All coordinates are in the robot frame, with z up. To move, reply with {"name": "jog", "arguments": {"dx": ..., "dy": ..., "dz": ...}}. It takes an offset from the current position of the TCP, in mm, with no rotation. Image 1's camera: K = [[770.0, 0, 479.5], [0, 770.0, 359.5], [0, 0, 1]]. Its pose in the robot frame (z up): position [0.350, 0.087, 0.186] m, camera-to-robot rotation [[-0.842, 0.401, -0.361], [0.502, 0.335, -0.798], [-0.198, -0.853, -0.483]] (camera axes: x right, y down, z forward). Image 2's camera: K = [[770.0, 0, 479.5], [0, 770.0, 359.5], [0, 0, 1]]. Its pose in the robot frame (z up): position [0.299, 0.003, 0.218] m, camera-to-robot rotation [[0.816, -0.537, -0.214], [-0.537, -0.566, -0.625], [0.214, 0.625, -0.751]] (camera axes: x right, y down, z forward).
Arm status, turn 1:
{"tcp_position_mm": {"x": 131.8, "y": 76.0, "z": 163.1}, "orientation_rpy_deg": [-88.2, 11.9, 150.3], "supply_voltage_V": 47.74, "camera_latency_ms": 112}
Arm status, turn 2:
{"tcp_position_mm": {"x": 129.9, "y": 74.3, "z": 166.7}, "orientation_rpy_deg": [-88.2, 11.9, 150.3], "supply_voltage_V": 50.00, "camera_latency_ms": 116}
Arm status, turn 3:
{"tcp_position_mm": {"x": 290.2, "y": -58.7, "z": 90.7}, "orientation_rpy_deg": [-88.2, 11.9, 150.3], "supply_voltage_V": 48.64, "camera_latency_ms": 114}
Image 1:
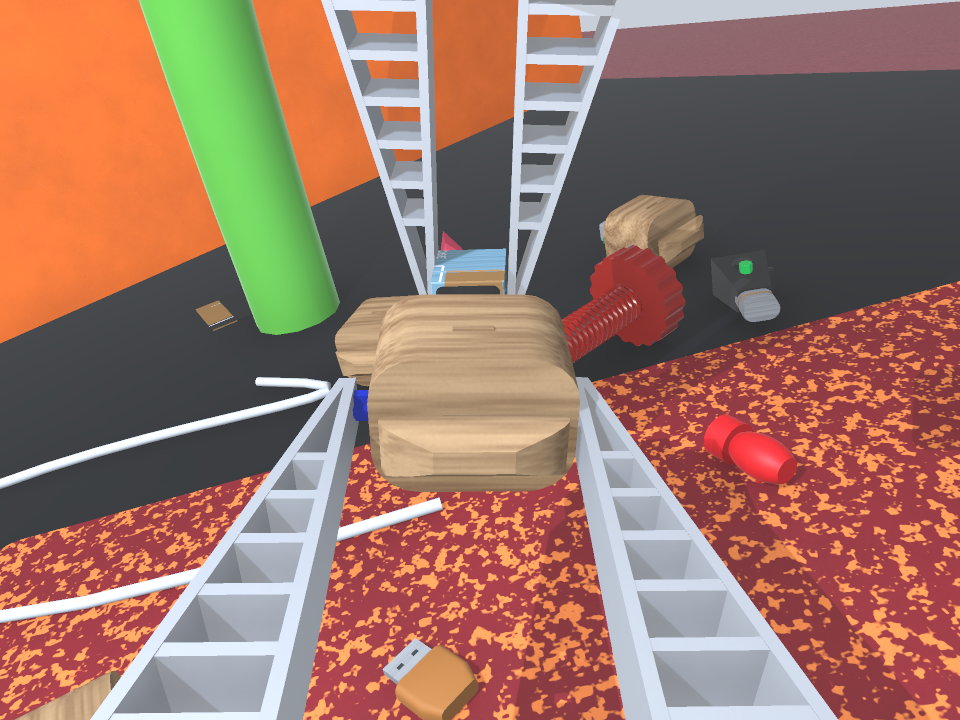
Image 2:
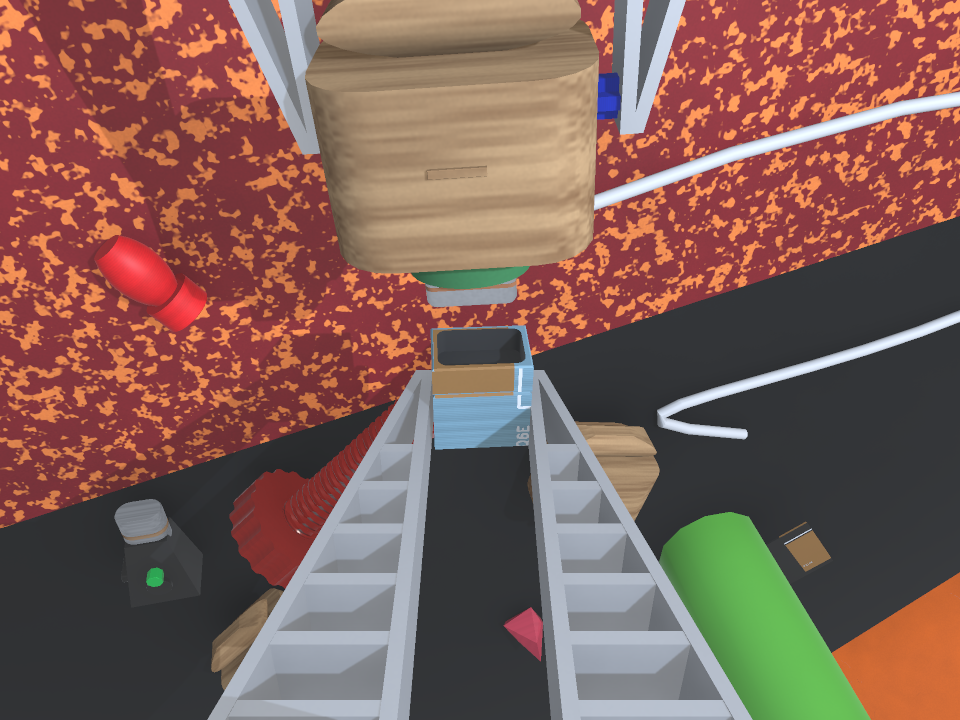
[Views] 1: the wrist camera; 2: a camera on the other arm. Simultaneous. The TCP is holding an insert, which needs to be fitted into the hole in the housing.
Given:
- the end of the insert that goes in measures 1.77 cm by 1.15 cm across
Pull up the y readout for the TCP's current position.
-58.7
